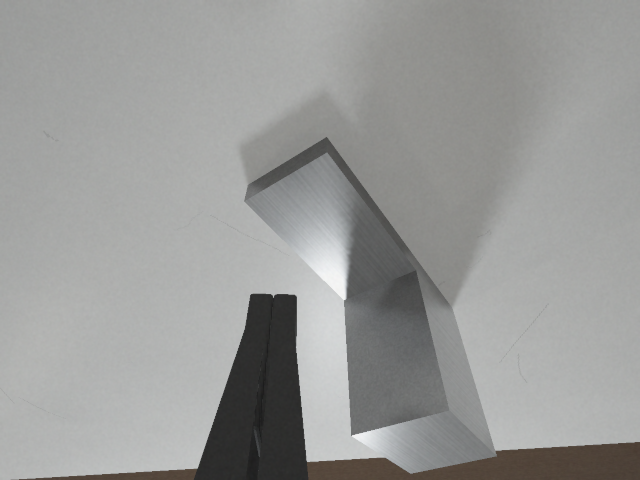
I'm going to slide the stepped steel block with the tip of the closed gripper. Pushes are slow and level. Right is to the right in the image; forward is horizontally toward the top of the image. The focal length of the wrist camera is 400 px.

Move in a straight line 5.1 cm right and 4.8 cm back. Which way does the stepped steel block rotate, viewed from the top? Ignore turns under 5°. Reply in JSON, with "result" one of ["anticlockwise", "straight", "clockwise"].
{"result": "straight"}

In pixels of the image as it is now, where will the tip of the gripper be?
(420, 389)

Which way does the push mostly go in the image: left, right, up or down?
right

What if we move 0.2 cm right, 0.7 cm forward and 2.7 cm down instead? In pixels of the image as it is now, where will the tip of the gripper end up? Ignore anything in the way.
(287, 232)

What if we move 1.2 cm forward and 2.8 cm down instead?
(279, 217)

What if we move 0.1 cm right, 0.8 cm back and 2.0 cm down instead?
(283, 277)

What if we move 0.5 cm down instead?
(276, 296)

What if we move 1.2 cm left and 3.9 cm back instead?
(250, 377)

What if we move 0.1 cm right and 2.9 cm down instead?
(285, 243)

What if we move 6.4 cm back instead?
(287, 409)
